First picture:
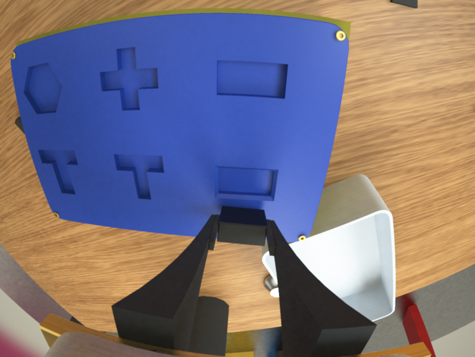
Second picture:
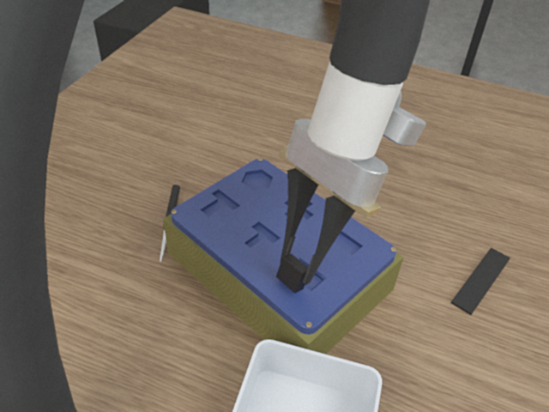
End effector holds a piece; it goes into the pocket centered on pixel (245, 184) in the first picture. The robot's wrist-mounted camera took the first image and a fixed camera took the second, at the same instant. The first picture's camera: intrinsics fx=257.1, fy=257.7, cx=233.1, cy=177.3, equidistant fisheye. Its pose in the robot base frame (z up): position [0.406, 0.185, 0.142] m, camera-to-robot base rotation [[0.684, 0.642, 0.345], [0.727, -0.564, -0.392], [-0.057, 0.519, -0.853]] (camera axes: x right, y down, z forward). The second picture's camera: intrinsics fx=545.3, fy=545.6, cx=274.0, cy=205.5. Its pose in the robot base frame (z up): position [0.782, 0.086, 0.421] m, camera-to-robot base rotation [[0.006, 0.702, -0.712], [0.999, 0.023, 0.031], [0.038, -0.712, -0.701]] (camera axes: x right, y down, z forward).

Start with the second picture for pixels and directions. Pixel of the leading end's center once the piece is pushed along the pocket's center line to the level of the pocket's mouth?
(289, 285)
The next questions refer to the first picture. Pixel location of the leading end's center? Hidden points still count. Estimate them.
(242, 216)
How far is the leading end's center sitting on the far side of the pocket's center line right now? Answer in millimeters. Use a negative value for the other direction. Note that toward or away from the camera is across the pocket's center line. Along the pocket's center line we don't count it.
21
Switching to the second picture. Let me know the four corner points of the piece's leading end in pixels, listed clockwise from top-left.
(276, 277), (284, 274), (302, 289), (294, 293)
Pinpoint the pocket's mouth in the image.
(305, 273)
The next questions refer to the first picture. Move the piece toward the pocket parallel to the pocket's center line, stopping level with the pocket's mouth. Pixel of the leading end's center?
(242, 213)
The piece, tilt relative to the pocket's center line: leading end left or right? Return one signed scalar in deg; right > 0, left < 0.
-1
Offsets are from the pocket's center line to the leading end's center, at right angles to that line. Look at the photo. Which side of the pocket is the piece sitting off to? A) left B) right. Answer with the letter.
A
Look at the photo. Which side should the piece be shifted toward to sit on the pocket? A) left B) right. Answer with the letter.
B
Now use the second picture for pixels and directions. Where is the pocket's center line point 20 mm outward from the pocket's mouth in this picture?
(306, 259)
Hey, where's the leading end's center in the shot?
(289, 283)
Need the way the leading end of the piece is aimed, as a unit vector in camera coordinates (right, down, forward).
[-0.25, 0.82, 0.51]
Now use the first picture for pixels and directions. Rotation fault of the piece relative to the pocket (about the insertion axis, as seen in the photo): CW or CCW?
CW
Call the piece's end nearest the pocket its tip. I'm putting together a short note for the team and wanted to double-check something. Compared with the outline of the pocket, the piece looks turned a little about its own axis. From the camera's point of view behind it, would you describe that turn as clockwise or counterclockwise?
Clockwise
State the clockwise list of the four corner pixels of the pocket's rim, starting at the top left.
(218, 169), (274, 172), (270, 198), (218, 195)
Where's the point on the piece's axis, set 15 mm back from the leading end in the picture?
(242, 226)
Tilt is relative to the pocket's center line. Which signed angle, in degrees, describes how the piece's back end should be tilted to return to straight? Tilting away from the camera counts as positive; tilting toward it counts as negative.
+17°
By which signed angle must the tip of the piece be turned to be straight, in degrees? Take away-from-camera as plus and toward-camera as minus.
-17°
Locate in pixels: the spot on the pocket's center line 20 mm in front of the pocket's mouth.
(244, 206)
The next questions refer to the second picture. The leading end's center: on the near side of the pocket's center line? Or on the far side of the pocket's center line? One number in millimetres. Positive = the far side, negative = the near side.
-16
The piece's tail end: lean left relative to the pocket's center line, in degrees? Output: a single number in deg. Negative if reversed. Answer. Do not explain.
-11
